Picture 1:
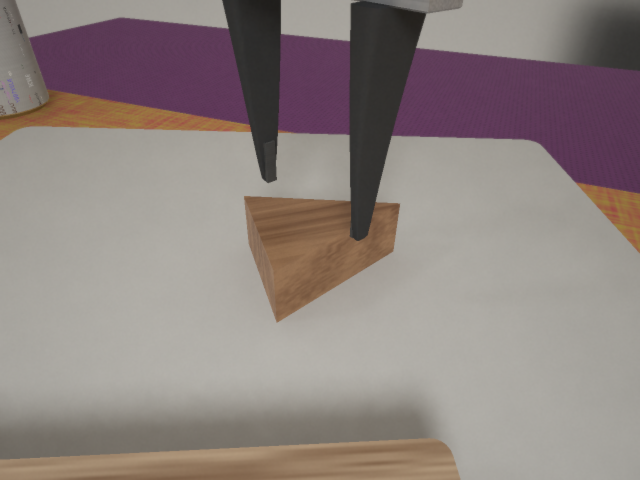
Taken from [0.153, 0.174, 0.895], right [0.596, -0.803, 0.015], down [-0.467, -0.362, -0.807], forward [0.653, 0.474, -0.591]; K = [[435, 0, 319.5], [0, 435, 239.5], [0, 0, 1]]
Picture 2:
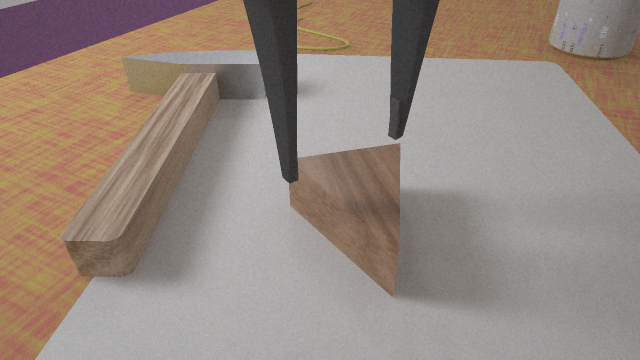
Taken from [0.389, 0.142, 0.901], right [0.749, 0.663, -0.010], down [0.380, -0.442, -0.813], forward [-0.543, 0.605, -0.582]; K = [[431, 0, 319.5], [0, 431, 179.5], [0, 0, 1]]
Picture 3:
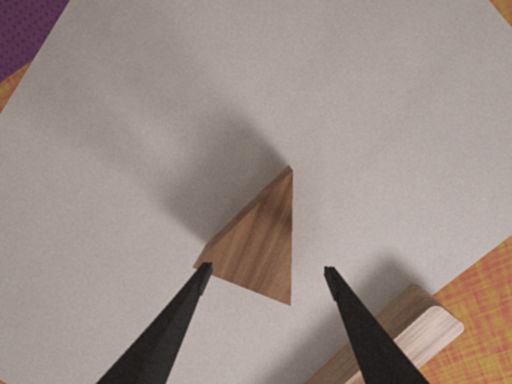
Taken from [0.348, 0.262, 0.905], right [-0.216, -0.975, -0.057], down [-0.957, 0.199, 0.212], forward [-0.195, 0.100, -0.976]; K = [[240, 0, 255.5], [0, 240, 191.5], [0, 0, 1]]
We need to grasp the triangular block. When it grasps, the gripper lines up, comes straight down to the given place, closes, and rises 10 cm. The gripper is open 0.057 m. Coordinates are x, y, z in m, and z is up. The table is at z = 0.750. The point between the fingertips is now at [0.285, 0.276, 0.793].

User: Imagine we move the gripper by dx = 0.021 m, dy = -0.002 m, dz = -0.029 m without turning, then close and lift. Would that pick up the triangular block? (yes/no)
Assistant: yes

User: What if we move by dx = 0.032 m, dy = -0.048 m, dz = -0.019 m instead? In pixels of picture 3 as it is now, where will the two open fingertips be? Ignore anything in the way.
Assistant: [289, 182] and [395, 184]

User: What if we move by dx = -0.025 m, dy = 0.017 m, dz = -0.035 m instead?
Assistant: [210, 277] and [293, 280]
